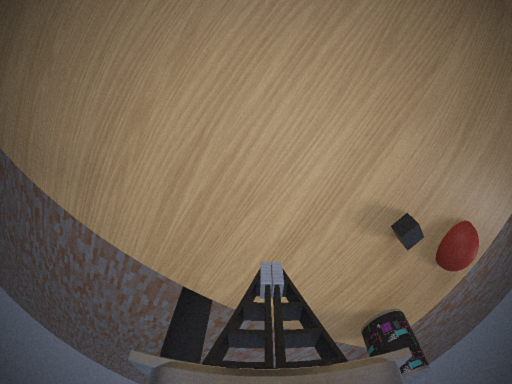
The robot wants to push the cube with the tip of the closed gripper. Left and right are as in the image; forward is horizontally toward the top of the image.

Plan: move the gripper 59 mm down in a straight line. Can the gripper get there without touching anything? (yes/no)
yes
